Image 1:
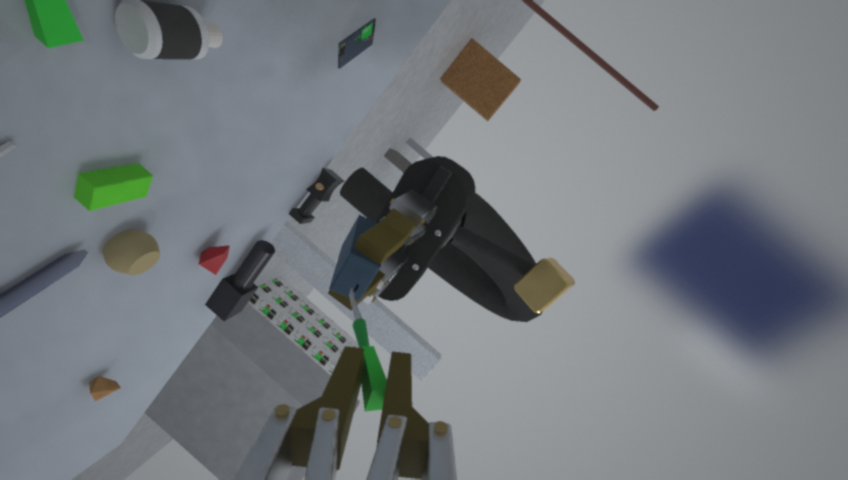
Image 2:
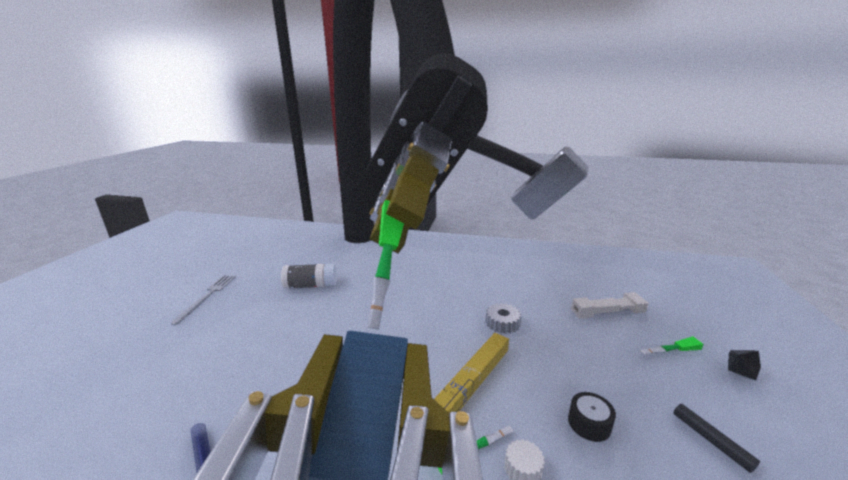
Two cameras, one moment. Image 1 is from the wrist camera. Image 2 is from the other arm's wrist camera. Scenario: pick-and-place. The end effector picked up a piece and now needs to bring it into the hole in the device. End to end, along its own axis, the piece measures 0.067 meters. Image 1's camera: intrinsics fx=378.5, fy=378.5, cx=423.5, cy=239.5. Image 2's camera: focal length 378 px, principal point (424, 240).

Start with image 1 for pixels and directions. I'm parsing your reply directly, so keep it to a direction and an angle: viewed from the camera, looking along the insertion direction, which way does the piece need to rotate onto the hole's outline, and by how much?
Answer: clockwise 15°
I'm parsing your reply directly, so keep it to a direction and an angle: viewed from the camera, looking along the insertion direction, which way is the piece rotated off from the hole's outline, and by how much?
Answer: counterclockwise 15°
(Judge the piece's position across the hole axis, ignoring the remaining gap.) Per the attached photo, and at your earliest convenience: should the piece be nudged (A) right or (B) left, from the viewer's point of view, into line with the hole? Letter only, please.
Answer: A
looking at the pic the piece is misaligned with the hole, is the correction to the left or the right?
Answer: to the right
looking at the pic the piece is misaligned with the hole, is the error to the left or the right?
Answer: to the left
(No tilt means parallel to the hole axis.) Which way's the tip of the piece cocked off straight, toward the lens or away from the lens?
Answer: Toward
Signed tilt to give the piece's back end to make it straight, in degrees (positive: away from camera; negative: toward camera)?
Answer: -6°
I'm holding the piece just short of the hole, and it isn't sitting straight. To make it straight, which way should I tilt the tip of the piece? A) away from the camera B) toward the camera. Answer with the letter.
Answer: A
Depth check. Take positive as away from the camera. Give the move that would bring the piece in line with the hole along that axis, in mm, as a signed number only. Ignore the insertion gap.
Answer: +2.0
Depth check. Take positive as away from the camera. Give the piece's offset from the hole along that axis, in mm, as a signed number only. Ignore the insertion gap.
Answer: -2.0
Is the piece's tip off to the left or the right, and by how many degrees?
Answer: The left, 16°
